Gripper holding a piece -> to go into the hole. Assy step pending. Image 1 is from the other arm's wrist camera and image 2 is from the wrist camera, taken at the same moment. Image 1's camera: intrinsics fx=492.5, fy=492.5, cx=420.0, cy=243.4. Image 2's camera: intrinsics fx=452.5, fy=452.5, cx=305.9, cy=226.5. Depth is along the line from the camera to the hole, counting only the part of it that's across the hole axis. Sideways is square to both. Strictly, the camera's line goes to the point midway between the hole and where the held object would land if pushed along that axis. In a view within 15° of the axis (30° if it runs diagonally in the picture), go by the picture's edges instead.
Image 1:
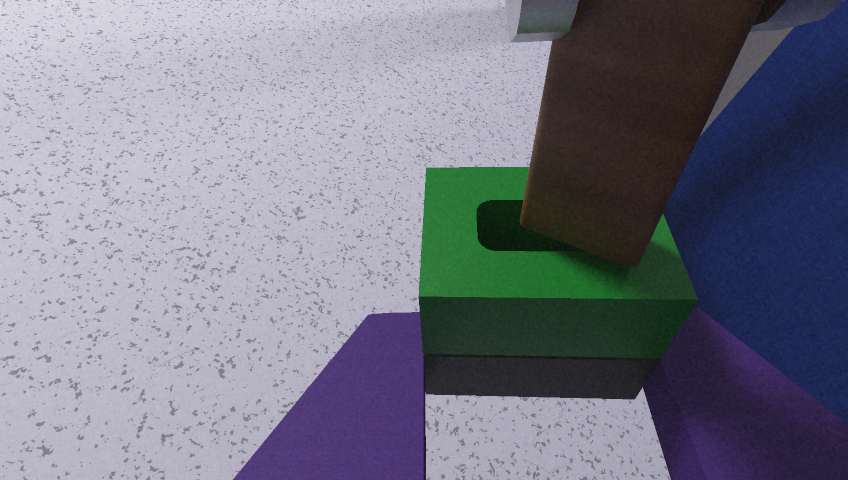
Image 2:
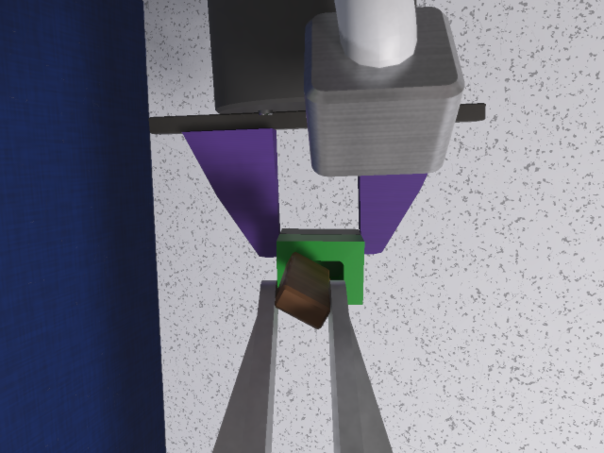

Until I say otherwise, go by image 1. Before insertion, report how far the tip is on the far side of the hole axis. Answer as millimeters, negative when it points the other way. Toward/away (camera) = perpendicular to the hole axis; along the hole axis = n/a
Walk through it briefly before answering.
Image 1: tip at (581, 233), hole at (543, 224)
Image 2: tip at (307, 268), hole at (320, 273)
Let g be the gap along the axis, d the offset away from image 1's camera, and s the offset to the right in image 1
s ≈ 4.6 mm
In image 1 it looks -0.2 mm out along the axis: 0.71 g + 0.7 d - 0.04 s = -0.2
In image 2 it looks -1.8 mm out along the axis: 0.27 g + 0.91 d - 0.32 s = -1.8
Solving: g = 0.5 mm, d = -0.5 mm
So: -0.5

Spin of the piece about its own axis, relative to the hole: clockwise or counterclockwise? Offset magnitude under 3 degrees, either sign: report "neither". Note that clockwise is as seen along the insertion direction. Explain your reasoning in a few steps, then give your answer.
Across its tip, its midline runs from (533, 215) to (633, 252)
Matched to the hole, that would run from (529, 232) to (633, 234)
So it's rolled about 28° clockwise
So: Clockwise

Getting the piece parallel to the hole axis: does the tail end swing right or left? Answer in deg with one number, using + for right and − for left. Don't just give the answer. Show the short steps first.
Tip at (581, 233)
20 mm back along its center line: (630, 82)
If it were straight, that would be at (625, 82)
The difference has a component of 4.5 px right
At about 11.59 px/mm, that's 4.5 / 11.59 = 0.4 mm
Its tail end leans asin(0.4 / 20) = 1° that way, so its tip points left
So: -1

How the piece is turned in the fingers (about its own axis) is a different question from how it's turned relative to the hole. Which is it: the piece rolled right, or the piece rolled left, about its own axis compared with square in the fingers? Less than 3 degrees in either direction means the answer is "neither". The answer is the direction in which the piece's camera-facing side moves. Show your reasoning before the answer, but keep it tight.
Across its tip, its midline runs from (533, 215) to (633, 252)
Square in the fingers, that would run from (529, 232) to (633, 234)
So it's rolled about 28° left
So: Left
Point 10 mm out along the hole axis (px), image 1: (556, 160)
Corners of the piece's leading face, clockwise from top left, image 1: (540, 203), (639, 239), (627, 266), (525, 227)
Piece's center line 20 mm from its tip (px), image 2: (305, 285)
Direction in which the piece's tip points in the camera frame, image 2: [0.04, -0.17, 0.98]
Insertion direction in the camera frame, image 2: [0.02, -0.17, 0.98]
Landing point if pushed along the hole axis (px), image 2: (307, 268)
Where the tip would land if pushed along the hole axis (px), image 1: (581, 234)

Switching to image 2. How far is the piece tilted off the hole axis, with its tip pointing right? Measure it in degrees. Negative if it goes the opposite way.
1

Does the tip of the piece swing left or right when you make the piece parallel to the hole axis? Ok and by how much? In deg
1 degree left
